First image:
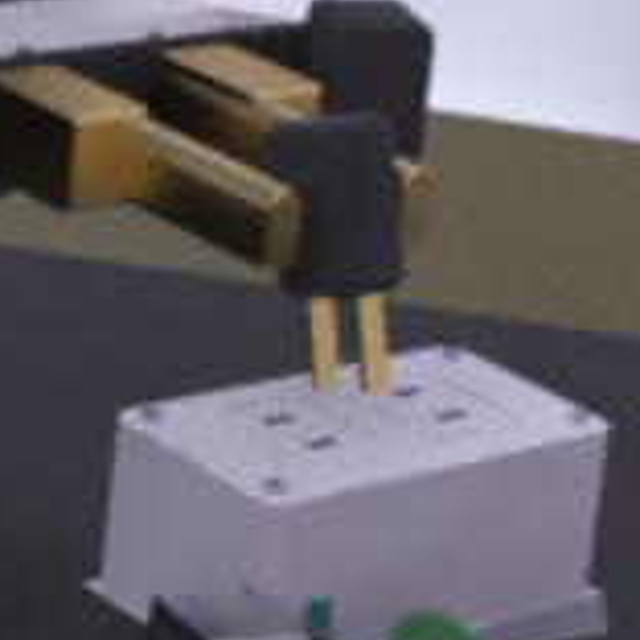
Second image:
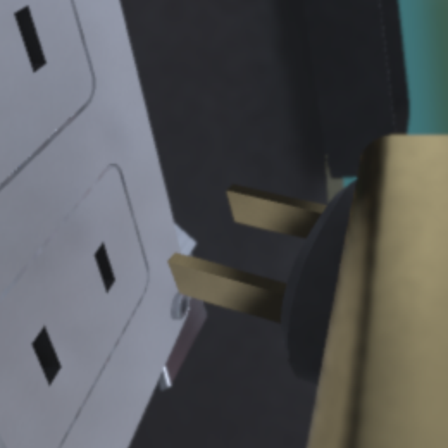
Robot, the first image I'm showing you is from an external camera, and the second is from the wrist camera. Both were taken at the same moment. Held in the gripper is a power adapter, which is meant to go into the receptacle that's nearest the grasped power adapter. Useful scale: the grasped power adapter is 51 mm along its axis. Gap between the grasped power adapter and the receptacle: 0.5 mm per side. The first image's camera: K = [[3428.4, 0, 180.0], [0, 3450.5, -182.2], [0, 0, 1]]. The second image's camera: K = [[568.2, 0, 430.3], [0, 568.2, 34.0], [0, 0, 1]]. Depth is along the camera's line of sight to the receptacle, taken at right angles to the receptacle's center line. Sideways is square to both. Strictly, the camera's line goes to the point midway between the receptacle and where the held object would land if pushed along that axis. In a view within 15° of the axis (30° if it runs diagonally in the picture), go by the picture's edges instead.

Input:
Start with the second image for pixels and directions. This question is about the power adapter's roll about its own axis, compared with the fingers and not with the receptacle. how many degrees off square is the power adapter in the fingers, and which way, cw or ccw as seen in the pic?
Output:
5.3° ccw
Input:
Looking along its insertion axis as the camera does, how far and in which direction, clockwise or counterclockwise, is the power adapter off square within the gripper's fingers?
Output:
It's 5.3° counterclockwise off square in the fingers.
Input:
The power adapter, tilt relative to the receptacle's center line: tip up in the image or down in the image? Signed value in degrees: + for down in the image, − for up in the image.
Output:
-12.8
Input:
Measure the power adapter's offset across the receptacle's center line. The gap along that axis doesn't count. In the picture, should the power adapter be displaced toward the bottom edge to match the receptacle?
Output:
Yes
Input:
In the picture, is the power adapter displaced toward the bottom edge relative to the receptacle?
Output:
No
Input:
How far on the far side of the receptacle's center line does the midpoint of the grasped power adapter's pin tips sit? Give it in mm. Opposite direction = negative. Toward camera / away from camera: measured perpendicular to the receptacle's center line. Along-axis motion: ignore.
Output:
6.3
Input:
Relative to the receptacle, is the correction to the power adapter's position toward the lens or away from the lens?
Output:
Toward the lens
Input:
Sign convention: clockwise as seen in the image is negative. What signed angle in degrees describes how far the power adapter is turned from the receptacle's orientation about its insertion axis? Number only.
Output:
5.3
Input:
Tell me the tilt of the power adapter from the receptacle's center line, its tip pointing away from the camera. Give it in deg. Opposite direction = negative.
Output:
11.8
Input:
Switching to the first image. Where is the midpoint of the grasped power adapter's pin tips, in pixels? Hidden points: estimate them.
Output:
(350, 390)
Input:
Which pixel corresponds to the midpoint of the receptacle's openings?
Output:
(300, 431)
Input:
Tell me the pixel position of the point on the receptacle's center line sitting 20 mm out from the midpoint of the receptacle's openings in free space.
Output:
(312, 332)
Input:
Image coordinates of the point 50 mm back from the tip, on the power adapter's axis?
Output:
(326, 124)
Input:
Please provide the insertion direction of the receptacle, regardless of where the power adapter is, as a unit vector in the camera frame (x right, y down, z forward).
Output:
[-0.11, 0.97, 0.20]
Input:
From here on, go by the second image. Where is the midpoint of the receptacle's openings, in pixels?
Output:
(78, 308)
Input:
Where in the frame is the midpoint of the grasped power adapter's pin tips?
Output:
(205, 234)
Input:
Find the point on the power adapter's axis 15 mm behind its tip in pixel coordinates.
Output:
(300, 260)
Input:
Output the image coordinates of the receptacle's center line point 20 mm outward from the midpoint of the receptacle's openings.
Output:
(239, 308)
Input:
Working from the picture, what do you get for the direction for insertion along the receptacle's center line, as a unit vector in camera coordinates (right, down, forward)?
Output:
[-1.00, 0.00, 0.00]
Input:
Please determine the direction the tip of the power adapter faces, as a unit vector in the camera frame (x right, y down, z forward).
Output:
[-0.95, -0.13, 0.27]
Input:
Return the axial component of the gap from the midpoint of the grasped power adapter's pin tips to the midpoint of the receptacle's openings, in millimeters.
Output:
12.1 mm
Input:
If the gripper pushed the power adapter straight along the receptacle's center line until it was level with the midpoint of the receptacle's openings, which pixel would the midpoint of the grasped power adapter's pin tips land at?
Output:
(119, 234)
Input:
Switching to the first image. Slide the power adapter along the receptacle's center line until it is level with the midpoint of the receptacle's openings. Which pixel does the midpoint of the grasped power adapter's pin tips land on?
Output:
(343, 450)
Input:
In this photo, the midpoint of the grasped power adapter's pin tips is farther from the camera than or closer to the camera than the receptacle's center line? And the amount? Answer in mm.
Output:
closer, 6.8 mm
